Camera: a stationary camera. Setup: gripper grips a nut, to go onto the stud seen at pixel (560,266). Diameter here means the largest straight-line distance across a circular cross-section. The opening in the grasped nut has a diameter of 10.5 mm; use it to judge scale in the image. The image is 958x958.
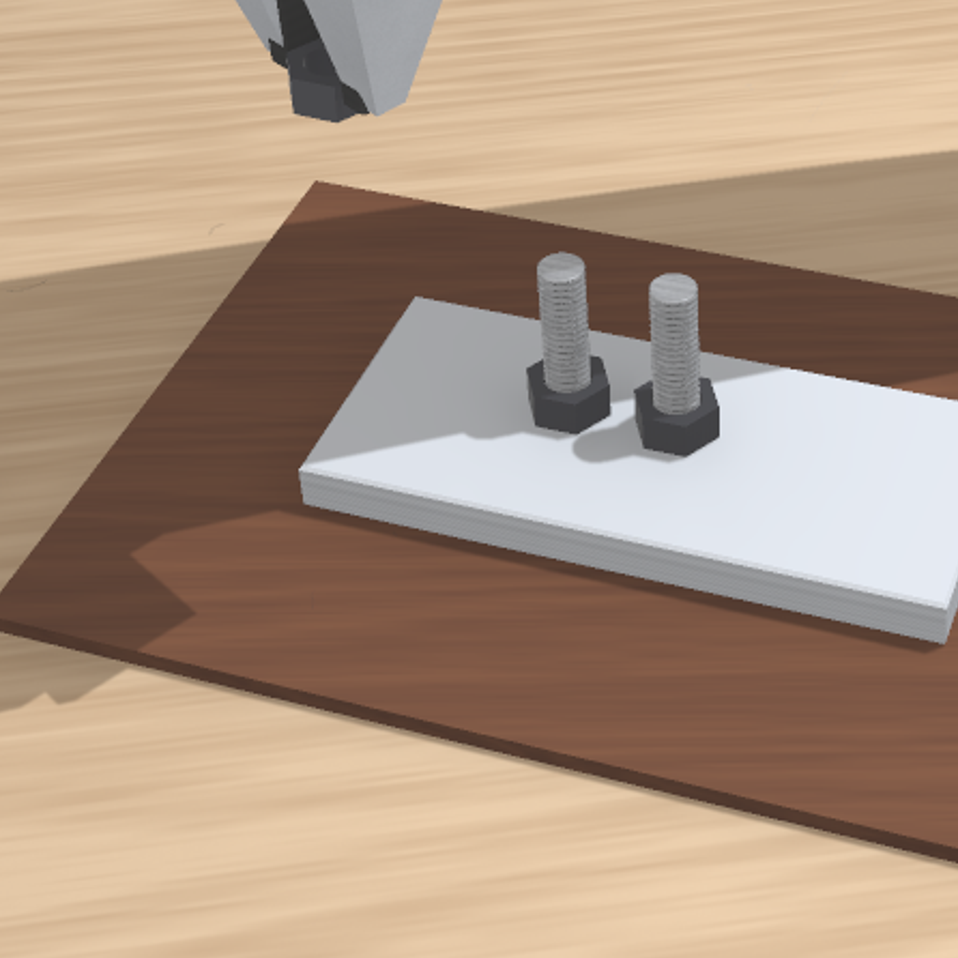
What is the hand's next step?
Tilt the nut's top 2 degrees left, pivoting on its leading end. Move the nut 41.8 mm right and 12.6 mm towards the camera. Then push it straight on.
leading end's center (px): (332, 97)
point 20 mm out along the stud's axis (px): (555, 185)
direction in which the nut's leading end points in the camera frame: [-0.02, 0.80, 0.61]
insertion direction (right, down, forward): [0.02, 0.80, 0.60]
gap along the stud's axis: 36.6 mm
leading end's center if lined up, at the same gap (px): (551, 114)
